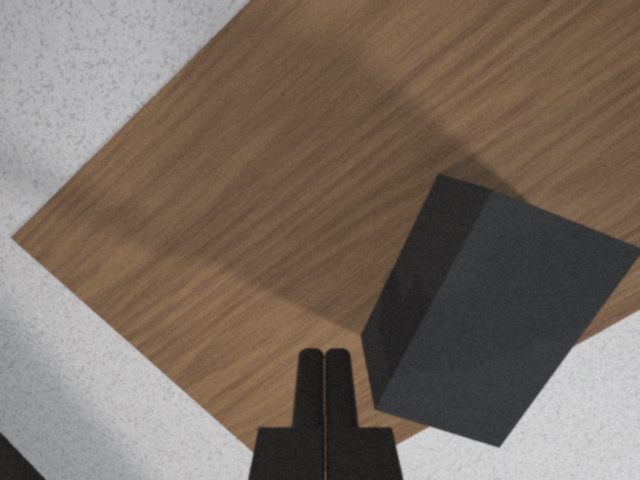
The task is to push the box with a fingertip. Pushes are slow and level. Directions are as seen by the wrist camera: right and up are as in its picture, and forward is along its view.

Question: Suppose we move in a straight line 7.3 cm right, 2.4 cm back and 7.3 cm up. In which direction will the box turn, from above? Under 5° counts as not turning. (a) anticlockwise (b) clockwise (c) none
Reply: b
